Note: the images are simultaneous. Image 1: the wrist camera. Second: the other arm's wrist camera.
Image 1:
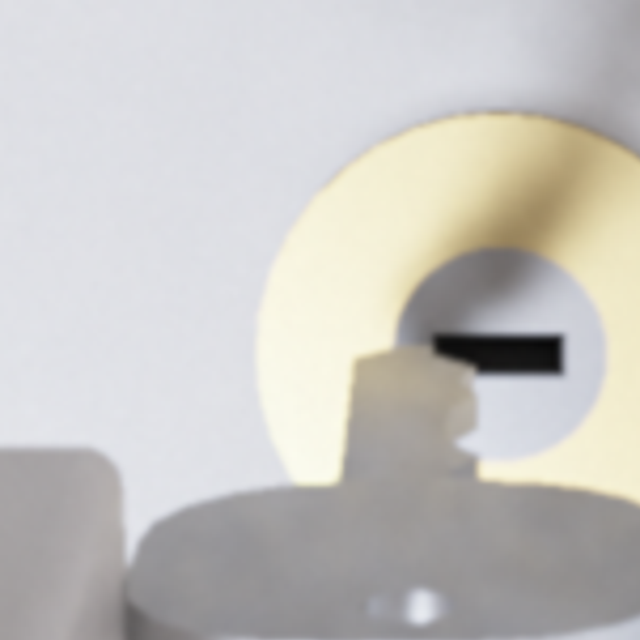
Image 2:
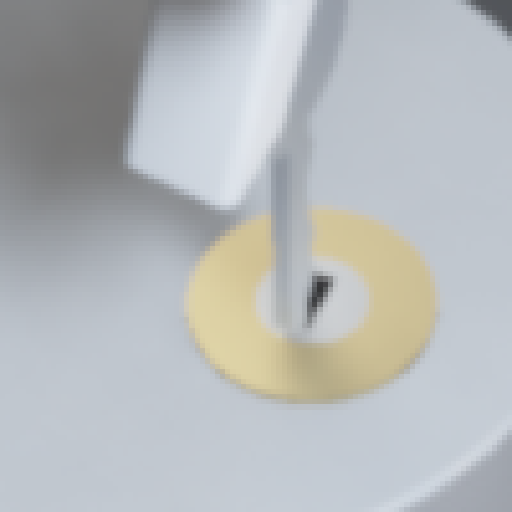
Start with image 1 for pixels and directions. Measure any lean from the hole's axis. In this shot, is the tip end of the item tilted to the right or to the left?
It's tilted to the left.
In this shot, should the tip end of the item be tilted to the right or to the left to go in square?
It should be tilted to the right.
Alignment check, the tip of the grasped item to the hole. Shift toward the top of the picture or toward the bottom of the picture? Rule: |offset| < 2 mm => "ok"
ok
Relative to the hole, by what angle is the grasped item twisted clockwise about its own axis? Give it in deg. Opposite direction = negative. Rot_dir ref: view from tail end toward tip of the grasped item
0
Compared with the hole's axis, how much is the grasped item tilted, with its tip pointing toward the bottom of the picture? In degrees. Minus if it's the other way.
1
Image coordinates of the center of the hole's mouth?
x=499, y=355
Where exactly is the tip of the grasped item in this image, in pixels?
x=414, y=361
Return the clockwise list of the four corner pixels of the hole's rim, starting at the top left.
x=433, y=333, x=565, y=333, x=565, y=377, x=433, y=377
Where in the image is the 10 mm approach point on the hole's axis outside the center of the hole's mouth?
x=494, y=395
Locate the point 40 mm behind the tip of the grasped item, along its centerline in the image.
x=410, y=556
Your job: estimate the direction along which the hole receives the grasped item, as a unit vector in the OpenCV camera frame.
[0.00, -0.09, 1.00]
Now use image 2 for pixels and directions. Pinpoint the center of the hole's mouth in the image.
x=312, y=300
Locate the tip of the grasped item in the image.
x=295, y=323
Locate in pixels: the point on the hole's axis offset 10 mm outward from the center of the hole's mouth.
x=310, y=243
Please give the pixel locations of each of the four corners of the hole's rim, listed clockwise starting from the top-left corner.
x=314, y=272, x=335, y=279, x=309, y=328, x=288, y=321
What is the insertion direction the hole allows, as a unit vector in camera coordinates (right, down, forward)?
[0.00, 0.61, 0.79]
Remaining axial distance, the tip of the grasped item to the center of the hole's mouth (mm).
1.5 mm
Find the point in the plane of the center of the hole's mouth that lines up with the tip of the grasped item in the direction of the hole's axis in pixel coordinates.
x=295, y=331
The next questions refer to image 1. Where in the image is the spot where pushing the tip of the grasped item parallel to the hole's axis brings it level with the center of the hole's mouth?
x=415, y=356
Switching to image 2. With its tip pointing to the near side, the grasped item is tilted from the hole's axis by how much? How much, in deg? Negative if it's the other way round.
3
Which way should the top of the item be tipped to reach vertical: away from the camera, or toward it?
toward
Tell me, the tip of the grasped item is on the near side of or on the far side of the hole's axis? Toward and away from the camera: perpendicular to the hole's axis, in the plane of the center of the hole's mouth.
near side
